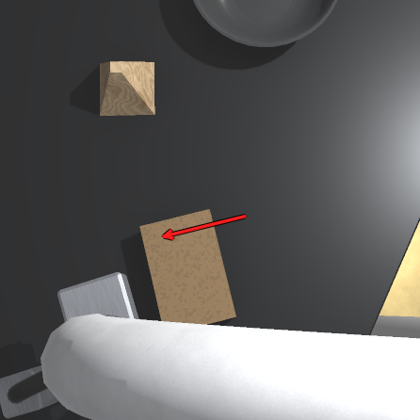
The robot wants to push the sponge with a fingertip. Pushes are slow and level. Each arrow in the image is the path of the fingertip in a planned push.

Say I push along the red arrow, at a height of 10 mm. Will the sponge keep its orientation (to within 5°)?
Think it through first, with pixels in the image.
The push goes from (244, 216) to (164, 236).
In the image, it goes mostly left.
The center of mass is at (188, 272).
The push's line passes above the center of mass.
Pushing left, above the center of mass, turns it counterclockwise.
Answer: No.
